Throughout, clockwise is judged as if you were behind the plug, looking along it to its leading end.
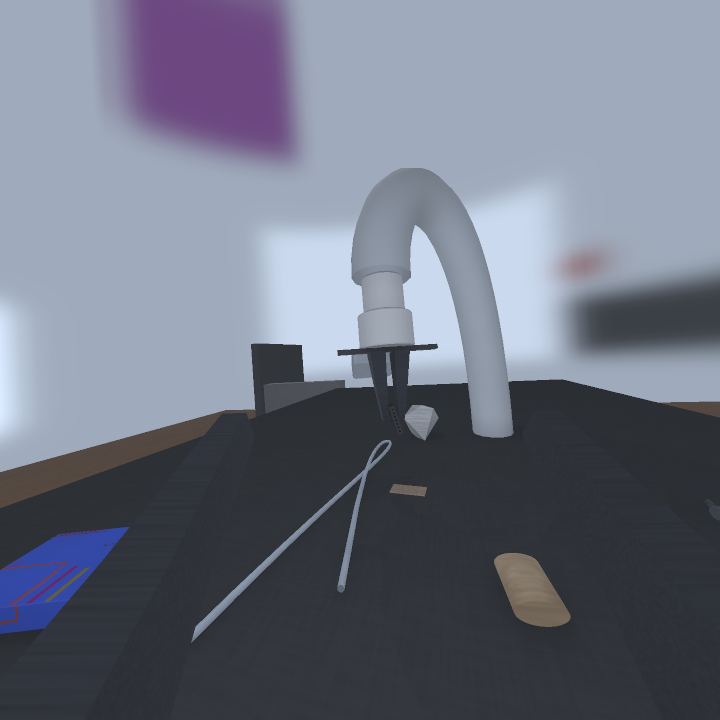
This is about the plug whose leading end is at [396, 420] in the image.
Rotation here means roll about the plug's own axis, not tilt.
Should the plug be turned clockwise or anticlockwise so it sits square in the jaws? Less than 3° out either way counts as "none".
anticlockwise
